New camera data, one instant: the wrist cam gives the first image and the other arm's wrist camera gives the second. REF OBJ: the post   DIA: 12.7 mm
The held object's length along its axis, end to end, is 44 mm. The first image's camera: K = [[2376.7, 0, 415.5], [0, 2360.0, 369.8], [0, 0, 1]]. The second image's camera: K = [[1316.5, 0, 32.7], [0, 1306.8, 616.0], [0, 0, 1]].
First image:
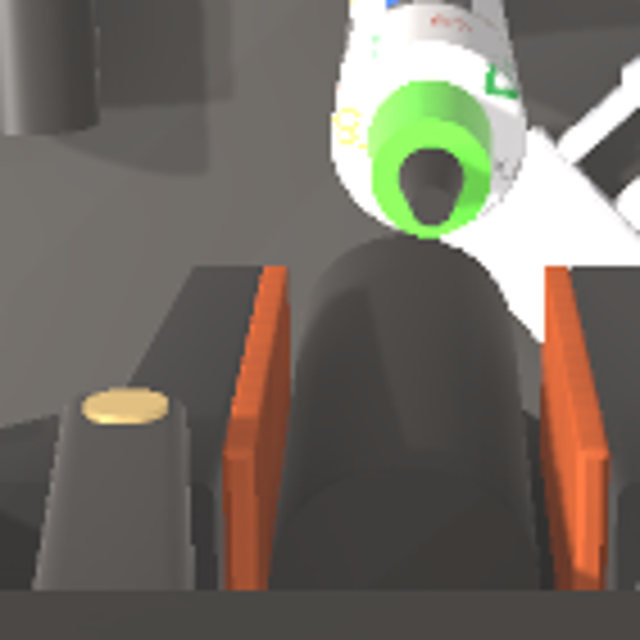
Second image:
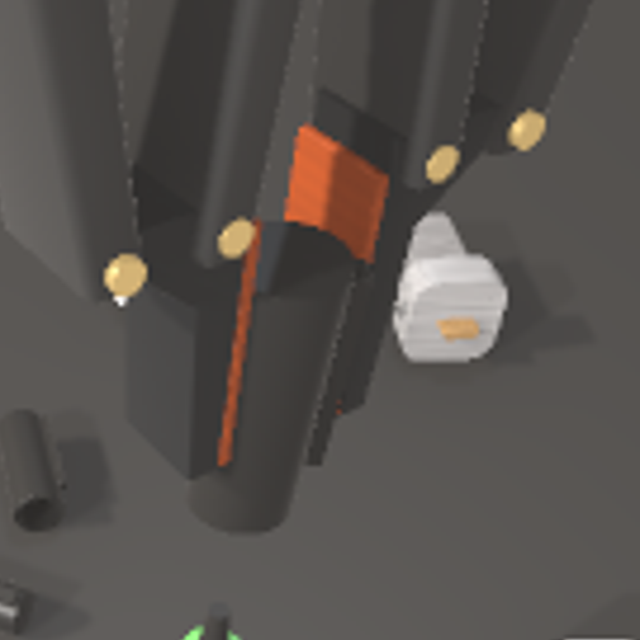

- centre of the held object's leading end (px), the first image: (407, 333)
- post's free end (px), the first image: (431, 207)
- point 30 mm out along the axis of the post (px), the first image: (434, 302)
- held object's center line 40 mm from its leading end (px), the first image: (404, 561)
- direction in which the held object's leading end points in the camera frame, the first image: [0.00, -0.37, 0.93]
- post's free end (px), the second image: (219, 610)
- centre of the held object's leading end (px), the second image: (238, 496)
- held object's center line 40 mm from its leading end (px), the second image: (285, 283)
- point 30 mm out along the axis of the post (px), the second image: (239, 481)
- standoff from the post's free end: 30 mm
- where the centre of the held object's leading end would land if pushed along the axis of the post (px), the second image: (218, 624)
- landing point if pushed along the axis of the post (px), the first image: (408, 235)
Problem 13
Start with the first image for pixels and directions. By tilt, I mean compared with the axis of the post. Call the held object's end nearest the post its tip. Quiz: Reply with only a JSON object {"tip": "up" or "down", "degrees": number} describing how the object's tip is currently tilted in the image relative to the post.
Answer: {"tip": "up", "degrees": 3.7}
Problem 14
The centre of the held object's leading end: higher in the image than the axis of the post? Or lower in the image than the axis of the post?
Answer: lower
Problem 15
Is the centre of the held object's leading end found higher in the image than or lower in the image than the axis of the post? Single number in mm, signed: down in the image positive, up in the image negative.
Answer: 3
